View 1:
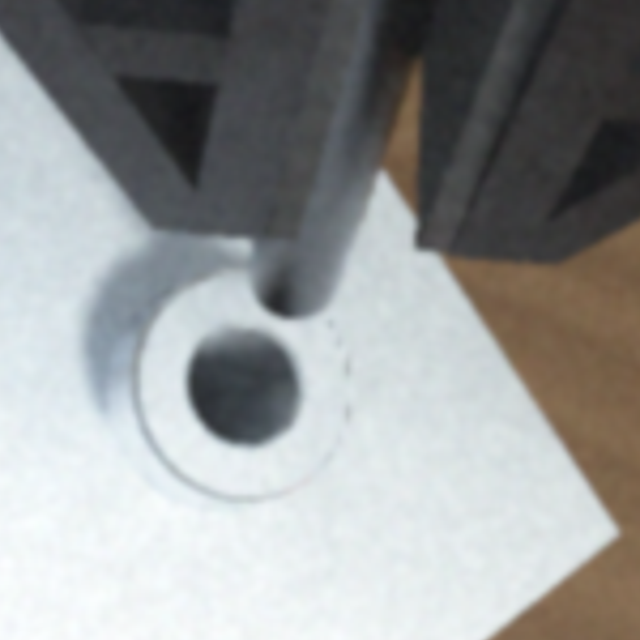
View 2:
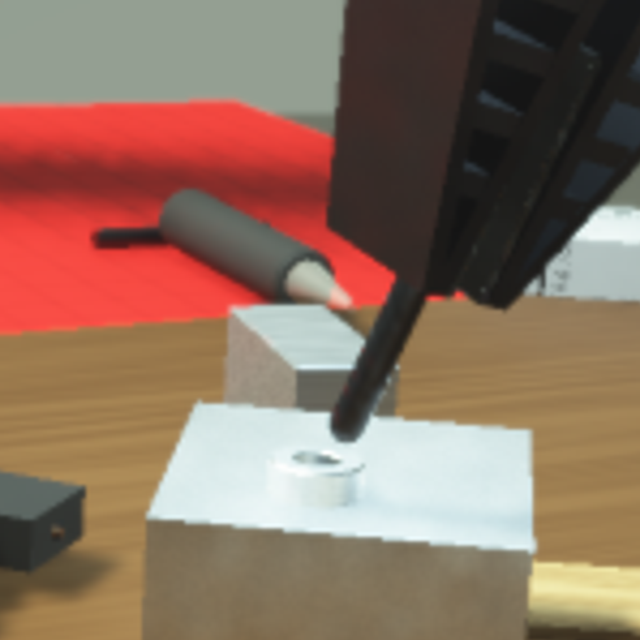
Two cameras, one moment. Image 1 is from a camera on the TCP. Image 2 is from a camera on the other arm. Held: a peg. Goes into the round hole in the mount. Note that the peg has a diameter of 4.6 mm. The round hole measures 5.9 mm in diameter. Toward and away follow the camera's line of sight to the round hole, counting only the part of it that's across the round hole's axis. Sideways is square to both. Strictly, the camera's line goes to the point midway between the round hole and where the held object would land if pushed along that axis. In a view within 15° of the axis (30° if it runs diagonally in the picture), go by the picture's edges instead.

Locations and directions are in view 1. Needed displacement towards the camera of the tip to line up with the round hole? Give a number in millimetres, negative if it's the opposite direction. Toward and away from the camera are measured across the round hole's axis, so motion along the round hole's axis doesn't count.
3
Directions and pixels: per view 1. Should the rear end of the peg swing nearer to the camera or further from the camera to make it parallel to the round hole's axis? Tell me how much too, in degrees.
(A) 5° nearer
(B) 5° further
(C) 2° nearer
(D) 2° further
B
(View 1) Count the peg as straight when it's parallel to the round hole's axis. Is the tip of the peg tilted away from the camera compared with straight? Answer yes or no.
yes
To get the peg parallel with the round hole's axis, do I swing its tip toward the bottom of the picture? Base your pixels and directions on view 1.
no
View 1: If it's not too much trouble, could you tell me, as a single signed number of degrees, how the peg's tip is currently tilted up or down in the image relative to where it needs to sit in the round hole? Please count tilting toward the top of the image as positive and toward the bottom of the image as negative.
-20°
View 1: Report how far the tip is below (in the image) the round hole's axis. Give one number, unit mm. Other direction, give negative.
-3
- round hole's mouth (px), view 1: (245, 385)
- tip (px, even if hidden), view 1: (289, 293)
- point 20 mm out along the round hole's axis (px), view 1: (408, 317)
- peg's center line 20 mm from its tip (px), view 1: (352, 78)
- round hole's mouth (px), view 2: (317, 458)
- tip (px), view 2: (339, 441)
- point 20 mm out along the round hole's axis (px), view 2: (328, 299)
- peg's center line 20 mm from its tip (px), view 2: (408, 293)
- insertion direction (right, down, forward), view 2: [-0.06, 0.93, 0.35]
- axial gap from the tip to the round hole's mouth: 3 mm
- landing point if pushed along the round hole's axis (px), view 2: (337, 468)
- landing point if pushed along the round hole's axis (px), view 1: (264, 305)
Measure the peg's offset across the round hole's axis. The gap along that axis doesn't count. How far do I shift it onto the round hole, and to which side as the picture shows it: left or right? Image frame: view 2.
2 mm to the left
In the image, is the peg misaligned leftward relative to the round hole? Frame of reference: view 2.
No
